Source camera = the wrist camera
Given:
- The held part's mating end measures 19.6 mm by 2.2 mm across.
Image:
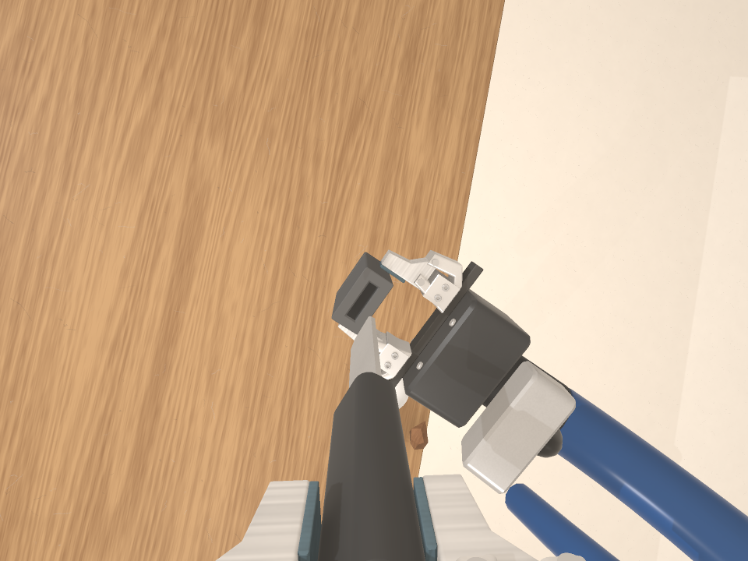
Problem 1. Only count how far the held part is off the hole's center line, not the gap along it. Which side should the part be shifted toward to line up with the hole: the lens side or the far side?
the lens side
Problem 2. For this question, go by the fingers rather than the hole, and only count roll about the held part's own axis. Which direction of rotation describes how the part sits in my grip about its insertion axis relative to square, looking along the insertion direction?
Clockwise
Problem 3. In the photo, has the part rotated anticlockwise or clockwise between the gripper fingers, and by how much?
It has rotated 32° clockwise between the fingers.
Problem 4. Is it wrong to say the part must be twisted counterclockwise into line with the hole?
Yes
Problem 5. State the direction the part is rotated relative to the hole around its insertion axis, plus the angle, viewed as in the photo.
counterclockwise, 4°
